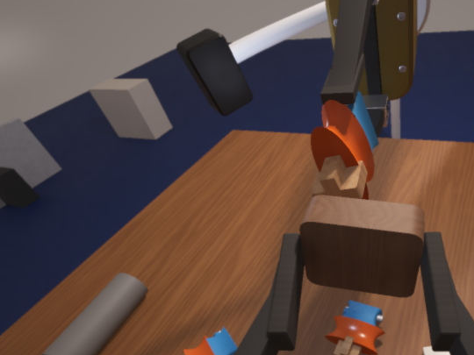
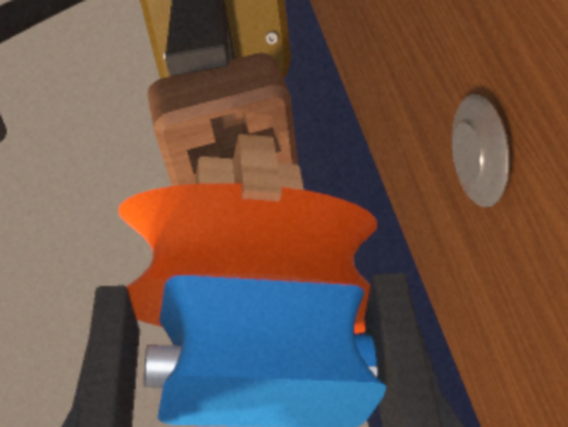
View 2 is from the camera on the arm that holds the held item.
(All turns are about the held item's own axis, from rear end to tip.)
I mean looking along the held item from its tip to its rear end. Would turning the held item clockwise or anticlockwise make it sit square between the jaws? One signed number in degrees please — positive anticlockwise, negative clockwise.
-12
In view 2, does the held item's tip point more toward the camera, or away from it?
Away
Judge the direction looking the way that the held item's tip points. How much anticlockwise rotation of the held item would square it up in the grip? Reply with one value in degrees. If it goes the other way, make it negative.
12
